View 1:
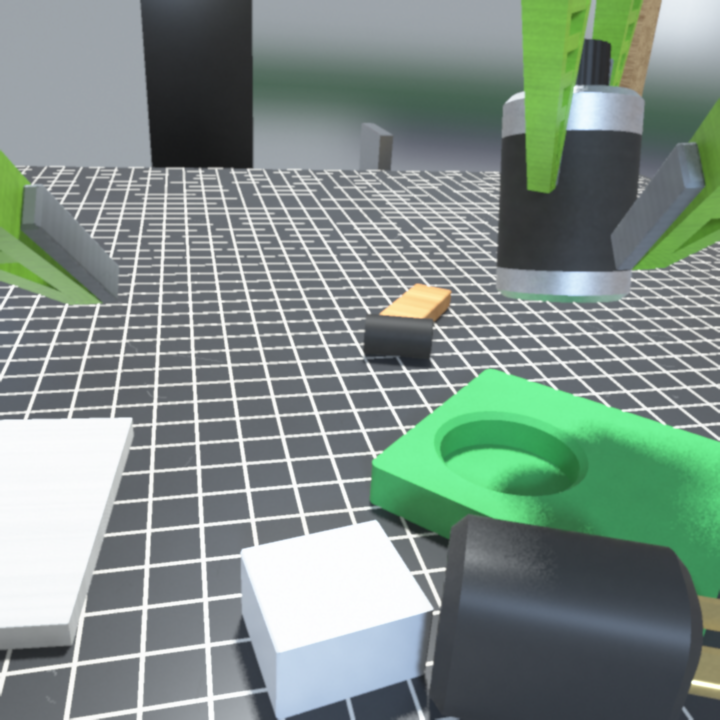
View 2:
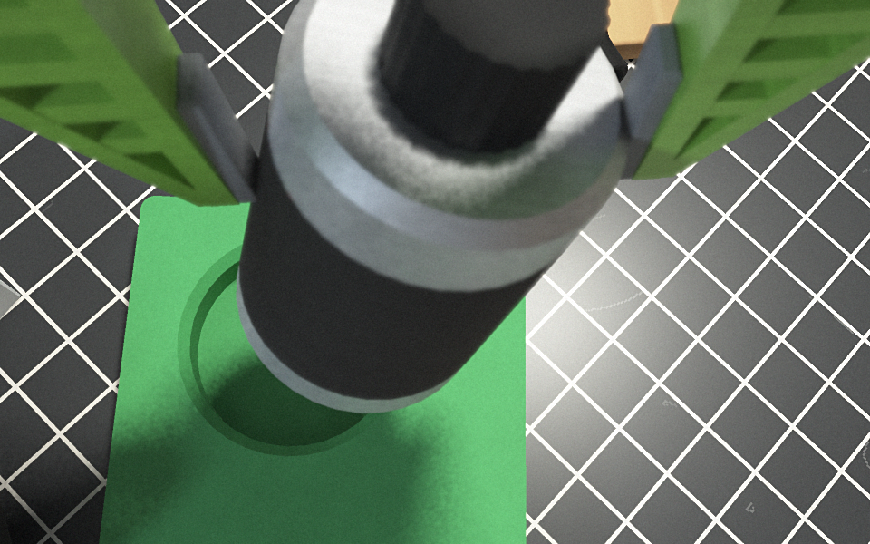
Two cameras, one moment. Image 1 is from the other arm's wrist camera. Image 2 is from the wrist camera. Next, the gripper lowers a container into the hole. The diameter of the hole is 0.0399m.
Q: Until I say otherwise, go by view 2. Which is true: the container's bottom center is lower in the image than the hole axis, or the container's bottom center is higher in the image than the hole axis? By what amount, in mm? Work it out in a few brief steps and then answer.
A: Bottom at [358, 299], hole at [293, 340]
Gap along the axis ≈ 44.2 mm
Pushed straight in, it lands at [357, 355]
Its miss has a component of 14.8 px down in the image
Scale that way ≈ 5.14 px/mm
Offset = 14.8 / 5.14 = 2.9 mm
Answer: lower, 2.9 mm
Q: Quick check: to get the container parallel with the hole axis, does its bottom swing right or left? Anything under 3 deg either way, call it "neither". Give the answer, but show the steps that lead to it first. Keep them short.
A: Bottom at [358, 299]
50 mm back along its center line: [463, 86]
If it were straight, that would be at [361, 163]
The difference has a component of 102.3 px right
At about 10.75 px/mm, that's 102.3 / 10.75 = 9.5 mm
Its rear end leans asin(9.5 / 50) = 11° that way, so its bottom points left
Answer: right
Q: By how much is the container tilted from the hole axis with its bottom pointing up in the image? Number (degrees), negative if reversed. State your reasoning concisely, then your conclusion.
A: Bottom at [358, 299]
50 mm back along its center line: [463, 86]
If it were straight, that would be at [361, 163]
The difference has a component of 89.0 px up in the image
At about 9.87 px/mm, that's 89.0 / 9.87 = 9.0 mm
Its rear end leans asin(9.0 / 50) = 10° that way, so its bottom points down in the image
Answer: -10
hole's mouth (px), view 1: [510, 449]
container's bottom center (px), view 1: [560, 296]
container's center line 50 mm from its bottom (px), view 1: [572, 103]
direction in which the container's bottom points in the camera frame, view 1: [-0.01, 0.98, 0.18]
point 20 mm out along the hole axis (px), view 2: [286, 316]
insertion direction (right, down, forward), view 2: [-0.08, 0.27, 0.96]
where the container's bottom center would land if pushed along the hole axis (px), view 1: [534, 434]
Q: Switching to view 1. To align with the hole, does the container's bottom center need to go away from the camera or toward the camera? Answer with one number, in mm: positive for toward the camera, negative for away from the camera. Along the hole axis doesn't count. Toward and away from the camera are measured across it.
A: 11.0
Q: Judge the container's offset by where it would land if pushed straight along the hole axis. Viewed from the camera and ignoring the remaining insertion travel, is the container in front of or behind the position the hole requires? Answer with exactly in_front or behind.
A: behind
